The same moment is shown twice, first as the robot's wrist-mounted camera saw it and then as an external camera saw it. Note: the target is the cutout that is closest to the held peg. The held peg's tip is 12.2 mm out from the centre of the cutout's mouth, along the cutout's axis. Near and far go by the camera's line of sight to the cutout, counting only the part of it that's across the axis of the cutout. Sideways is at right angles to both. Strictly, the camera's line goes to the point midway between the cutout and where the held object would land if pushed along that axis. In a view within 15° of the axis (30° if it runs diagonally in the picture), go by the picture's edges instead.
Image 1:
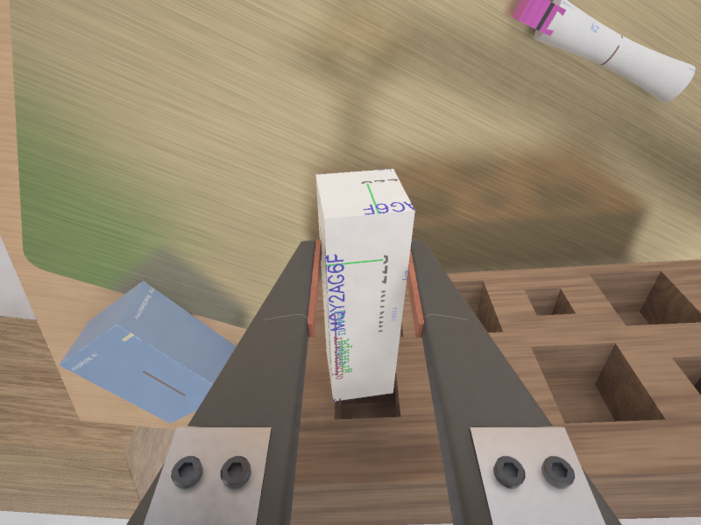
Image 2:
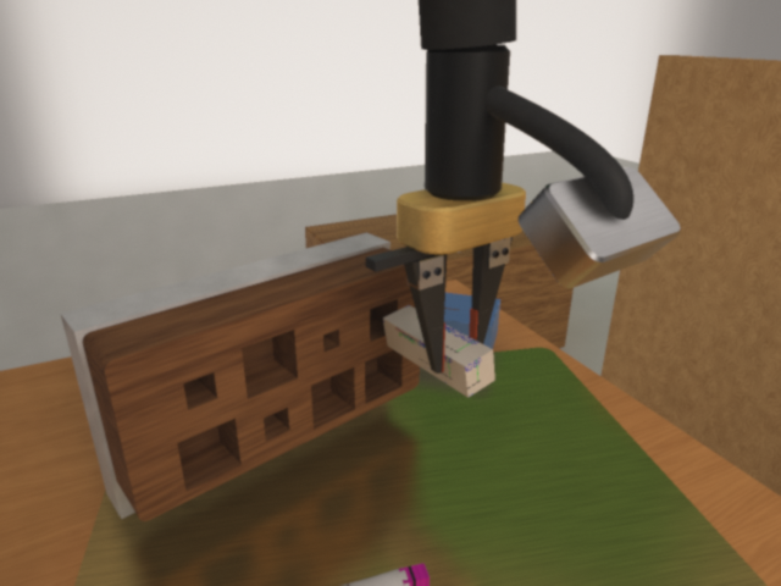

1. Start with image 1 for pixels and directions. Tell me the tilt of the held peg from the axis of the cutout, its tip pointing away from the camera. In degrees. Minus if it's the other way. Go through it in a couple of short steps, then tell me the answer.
Tip at [358, 371]
50 mm back along its center line: [360, 278]
If it were straight, that would be at [348, 275]
The difference has a component of 3.2 px nearer to the camera
At about 2.04 px/mm, that's 3.2 / 2.04 = 1.6 mm
Its tail end leans asin(1.6 / 50) = 2° that way, so its tip points further from the camera
So: 2
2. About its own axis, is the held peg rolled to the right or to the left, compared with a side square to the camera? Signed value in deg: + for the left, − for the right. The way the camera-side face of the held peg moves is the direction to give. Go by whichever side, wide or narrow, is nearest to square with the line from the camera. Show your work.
Across its tip, its midline runs from [329, 375] to [386, 367]
Square to the camera, that would run from [329, 370] to [387, 372]
So it's rolled about 11° to the right
So: -11
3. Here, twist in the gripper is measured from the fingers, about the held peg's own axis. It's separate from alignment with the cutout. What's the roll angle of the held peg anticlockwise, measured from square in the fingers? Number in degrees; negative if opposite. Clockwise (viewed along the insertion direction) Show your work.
Across its tip, its midline runs from [329, 375] to [386, 367]
Square in the fingers, that would run from [329, 371] to [387, 371]
So it's rolled about 9° anticlockwise
So: 9
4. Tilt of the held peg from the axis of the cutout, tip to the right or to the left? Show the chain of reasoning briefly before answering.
Tip at [358, 371]
50 mm back along its center line: [360, 278]
If it were straight, that would be at [348, 275]
The difference has a component of 11.3 px to the right
At about 3.15 px/mm, that's 11.3 / 3.15 = 3.6 mm
Its tail end leans asin(3.6 / 50) = 4° that way, so its tip points to the left
So: Left
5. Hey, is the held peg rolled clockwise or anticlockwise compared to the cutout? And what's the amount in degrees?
Anticlockwise, 9°
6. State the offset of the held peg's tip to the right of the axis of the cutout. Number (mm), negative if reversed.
-2.6
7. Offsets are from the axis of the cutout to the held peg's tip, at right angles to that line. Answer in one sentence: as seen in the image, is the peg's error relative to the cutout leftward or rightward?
Its error is leftward.
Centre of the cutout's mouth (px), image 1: [366, 389]
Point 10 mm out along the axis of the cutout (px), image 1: [365, 374]
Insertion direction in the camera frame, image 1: [0.07, 0.78, 0.62]
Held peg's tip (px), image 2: [398, 325]
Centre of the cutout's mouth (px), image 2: [384, 320]
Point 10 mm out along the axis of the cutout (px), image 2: [393, 325]
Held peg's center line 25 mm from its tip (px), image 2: [420, 338]
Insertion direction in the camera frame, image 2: [-0.65, -0.32, 0.69]
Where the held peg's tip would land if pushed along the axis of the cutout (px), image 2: [386, 319]
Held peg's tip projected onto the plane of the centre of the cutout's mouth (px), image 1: [360, 389]
